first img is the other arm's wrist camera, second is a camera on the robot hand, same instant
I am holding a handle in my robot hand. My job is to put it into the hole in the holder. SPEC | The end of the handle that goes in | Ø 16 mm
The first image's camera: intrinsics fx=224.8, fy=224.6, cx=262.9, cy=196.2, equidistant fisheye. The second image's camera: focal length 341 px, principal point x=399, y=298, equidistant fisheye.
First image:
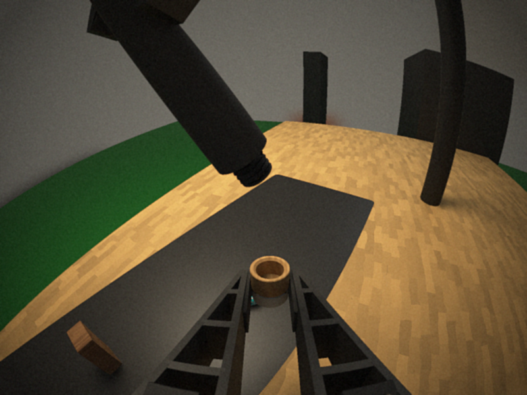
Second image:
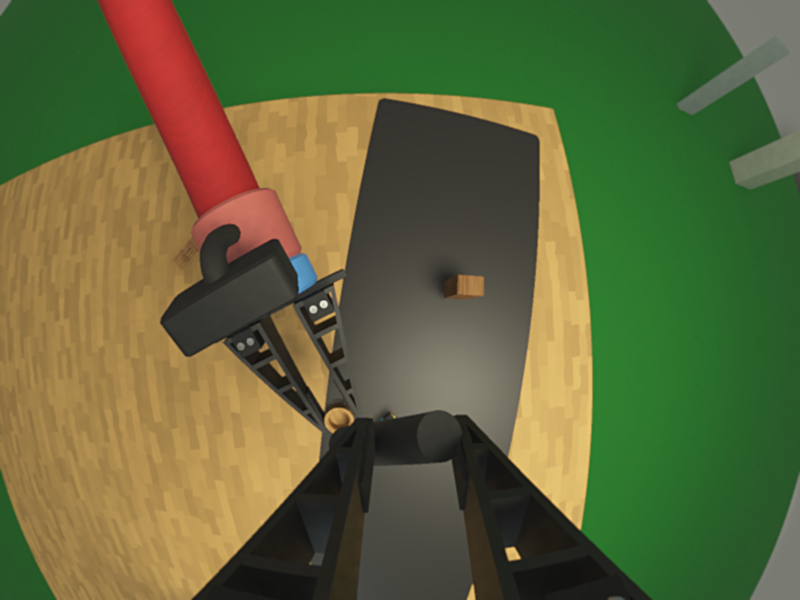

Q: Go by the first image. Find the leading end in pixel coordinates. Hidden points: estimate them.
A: x=257, y=175
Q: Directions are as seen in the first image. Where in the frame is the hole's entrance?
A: x=269, y=267
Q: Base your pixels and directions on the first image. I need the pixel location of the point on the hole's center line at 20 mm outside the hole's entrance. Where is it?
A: x=269, y=238
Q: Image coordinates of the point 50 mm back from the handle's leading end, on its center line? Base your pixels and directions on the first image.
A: x=184, y=79
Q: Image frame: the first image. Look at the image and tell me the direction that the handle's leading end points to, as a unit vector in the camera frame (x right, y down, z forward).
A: [0.52, 0.66, 0.54]
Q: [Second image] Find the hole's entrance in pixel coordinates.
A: x=339, y=421
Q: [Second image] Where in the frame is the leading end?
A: x=341, y=446
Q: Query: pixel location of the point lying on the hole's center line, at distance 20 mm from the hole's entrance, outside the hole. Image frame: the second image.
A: x=338, y=431
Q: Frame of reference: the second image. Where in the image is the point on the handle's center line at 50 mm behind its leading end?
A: x=374, y=444
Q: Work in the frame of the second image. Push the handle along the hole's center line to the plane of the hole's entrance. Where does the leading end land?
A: x=341, y=413
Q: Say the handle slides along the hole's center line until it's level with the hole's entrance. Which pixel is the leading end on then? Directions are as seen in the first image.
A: x=261, y=273
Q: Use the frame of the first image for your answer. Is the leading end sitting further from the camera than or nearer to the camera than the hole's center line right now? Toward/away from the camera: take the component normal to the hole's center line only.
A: Nearer
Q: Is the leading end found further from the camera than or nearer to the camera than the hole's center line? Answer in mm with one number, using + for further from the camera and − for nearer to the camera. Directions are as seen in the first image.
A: -4.6
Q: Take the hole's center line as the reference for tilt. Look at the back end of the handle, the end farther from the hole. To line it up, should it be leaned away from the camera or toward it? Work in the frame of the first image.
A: Away
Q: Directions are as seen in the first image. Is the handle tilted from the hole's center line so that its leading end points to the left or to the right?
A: Right
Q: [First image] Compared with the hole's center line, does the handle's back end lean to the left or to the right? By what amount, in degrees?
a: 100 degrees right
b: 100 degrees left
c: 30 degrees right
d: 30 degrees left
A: d
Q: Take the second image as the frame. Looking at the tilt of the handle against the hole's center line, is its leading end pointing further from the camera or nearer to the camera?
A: Further
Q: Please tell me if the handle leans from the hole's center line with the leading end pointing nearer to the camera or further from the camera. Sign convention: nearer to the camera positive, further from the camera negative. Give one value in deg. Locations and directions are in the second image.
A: -29
